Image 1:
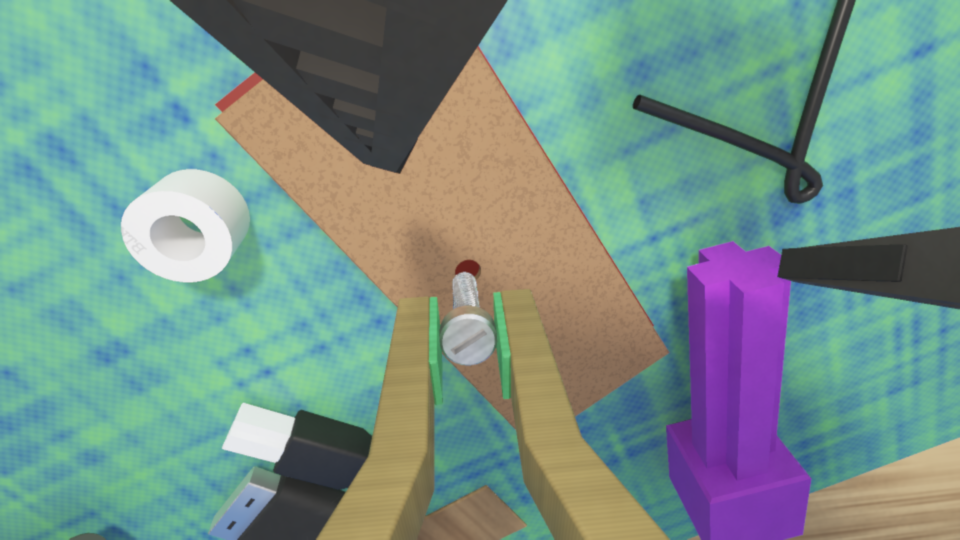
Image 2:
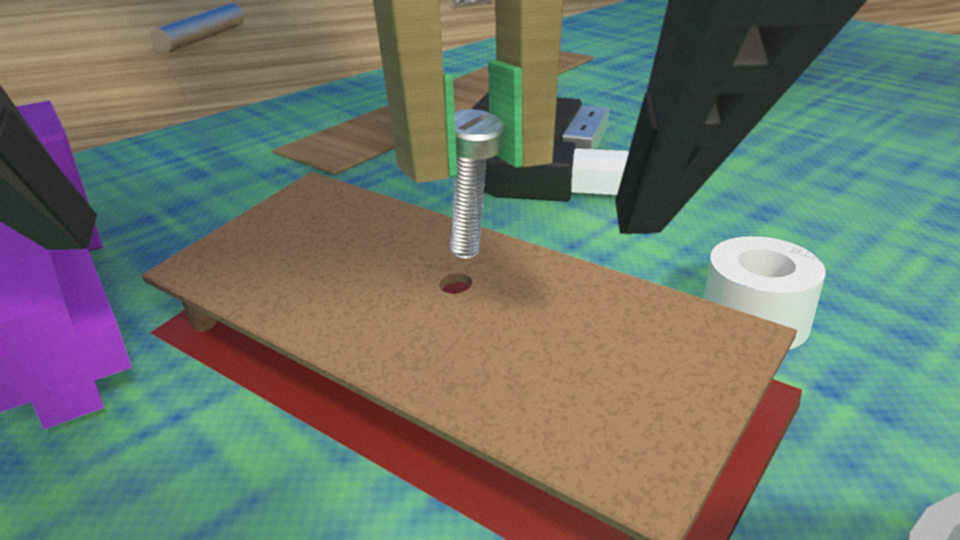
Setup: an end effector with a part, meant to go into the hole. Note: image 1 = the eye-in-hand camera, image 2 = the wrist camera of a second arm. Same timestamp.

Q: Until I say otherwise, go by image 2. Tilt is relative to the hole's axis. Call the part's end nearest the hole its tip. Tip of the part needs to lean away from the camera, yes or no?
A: No
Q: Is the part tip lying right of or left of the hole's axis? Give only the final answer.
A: right
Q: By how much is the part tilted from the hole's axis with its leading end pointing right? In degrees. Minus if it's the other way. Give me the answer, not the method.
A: -9
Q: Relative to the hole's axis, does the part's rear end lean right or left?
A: right
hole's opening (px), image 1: x=468, y=271
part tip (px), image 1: x=464, y=282
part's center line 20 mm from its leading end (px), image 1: x=467, y=329
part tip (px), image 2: x=464, y=250
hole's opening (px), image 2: x=455, y=283
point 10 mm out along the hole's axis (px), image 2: x=449, y=236
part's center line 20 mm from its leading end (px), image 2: x=472, y=146
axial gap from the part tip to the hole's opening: 7.2 mm
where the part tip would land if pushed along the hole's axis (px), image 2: x=468, y=283
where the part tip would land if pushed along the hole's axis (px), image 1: x=458, y=267
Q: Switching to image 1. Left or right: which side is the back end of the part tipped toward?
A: Left
